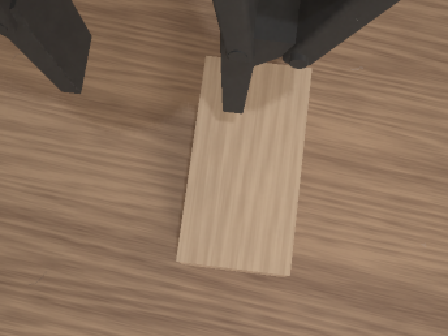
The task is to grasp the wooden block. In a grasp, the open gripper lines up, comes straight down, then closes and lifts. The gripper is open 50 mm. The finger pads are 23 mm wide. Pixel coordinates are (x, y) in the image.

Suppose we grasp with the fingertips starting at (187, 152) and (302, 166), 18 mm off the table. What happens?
It's held firmly, and lifts cleanly.
